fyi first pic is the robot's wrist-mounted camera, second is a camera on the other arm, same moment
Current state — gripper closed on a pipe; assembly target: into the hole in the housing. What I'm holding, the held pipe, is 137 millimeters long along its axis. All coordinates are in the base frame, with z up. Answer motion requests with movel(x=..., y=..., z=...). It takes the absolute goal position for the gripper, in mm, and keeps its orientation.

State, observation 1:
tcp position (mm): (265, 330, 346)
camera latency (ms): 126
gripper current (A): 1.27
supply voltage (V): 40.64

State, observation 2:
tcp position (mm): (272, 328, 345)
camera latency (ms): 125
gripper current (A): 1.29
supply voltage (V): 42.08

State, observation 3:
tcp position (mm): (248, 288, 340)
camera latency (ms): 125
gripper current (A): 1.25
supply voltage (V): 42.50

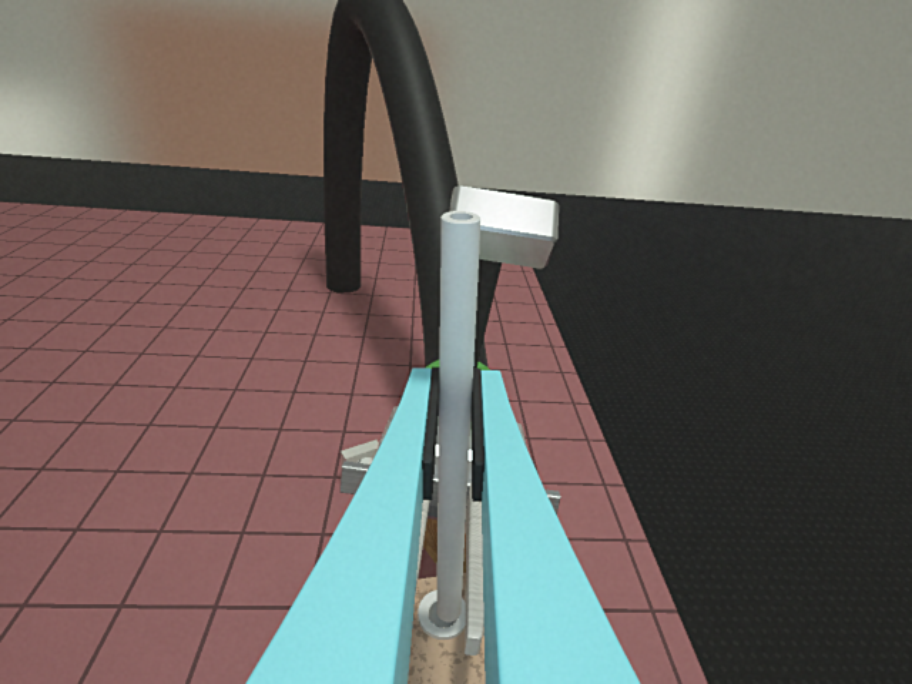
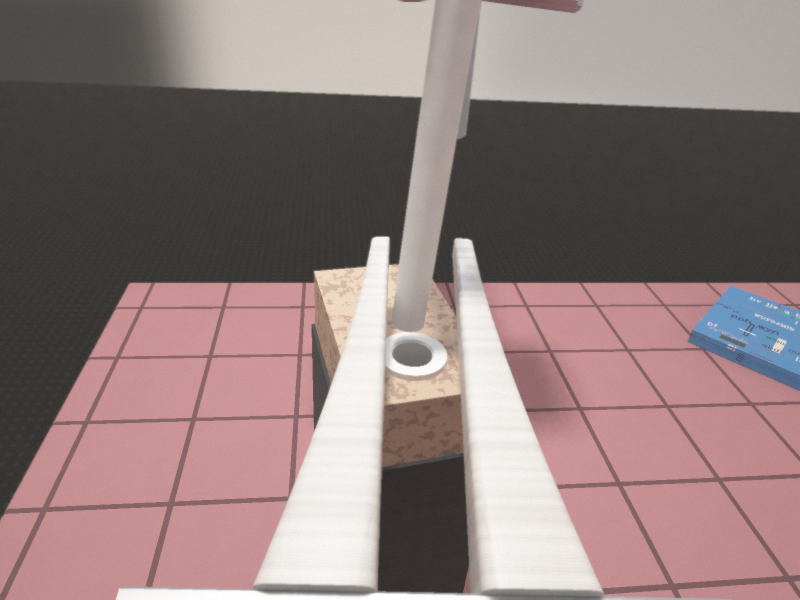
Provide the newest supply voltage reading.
42.50 V
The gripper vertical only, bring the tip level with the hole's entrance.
movel(x=248, y=288, z=333)
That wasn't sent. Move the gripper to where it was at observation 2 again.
movel(x=272, y=328, z=345)
